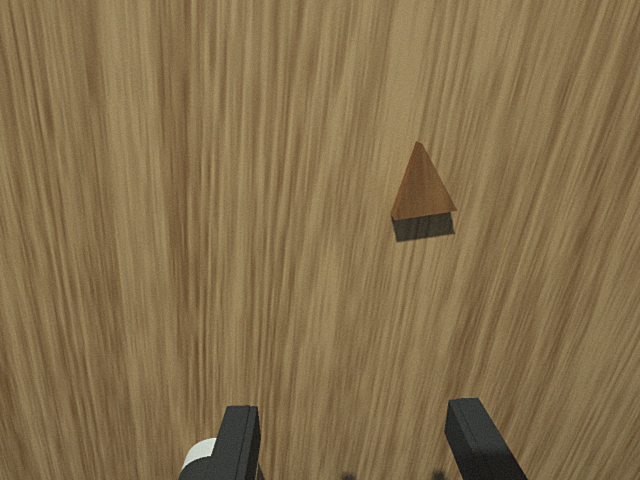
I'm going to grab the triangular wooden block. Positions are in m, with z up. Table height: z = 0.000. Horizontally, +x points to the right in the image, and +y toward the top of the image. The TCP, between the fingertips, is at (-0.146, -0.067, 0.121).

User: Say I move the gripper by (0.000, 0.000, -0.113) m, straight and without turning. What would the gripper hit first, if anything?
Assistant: Nothing

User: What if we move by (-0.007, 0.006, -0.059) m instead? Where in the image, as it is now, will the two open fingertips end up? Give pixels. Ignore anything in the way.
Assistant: (260, 303) and (386, 299)
